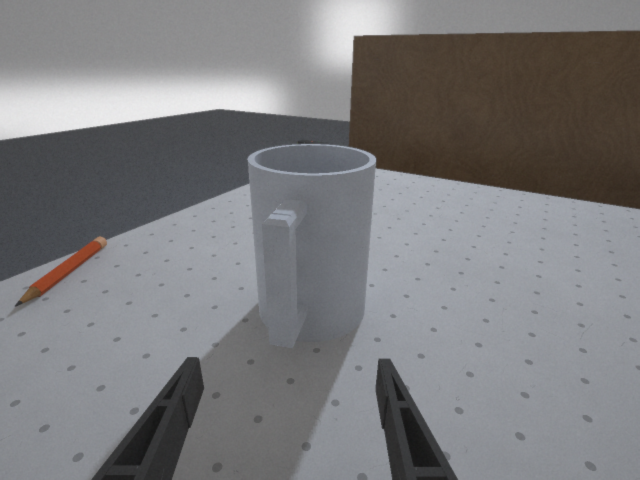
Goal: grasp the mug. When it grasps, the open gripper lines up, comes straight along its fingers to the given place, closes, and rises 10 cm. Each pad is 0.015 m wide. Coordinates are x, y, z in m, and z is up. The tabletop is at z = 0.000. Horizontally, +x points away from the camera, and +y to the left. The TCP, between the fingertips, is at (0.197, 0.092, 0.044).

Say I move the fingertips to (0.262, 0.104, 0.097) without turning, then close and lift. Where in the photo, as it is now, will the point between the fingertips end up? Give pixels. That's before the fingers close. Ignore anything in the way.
(270, 178)

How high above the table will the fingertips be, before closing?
0.097 m

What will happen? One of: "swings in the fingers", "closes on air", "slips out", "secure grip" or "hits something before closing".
closes on air
